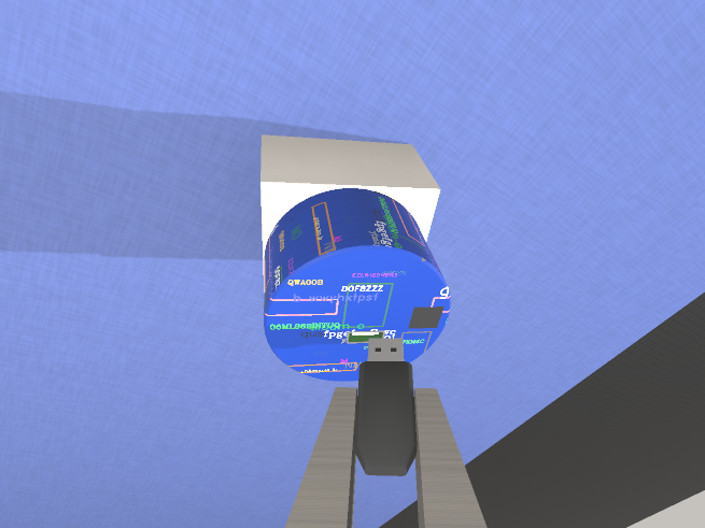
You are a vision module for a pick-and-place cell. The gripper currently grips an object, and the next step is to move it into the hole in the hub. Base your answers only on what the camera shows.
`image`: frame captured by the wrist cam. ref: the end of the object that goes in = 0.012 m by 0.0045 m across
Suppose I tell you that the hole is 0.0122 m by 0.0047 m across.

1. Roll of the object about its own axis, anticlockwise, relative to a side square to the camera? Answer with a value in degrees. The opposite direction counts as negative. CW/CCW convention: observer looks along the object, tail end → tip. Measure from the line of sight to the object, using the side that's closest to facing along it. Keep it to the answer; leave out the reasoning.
0

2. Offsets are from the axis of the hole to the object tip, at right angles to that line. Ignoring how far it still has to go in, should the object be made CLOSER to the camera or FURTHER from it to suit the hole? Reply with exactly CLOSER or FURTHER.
CLOSER
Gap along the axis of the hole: 2.3 mm
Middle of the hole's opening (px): x=365, y=337

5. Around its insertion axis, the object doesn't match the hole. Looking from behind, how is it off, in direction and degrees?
Counter-clockwise by 10°

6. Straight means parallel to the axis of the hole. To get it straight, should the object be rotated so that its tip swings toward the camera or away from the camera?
Toward the camera
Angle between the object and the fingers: 0 degrees

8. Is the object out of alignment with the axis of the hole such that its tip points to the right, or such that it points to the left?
Right

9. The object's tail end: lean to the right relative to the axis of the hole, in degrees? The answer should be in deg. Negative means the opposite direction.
-12
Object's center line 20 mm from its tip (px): x=385, y=388
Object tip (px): x=385, y=342
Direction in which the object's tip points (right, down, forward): [0.04, -0.66, 0.75]
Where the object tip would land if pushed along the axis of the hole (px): x=384, y=337
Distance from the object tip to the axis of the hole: 6.9 mm
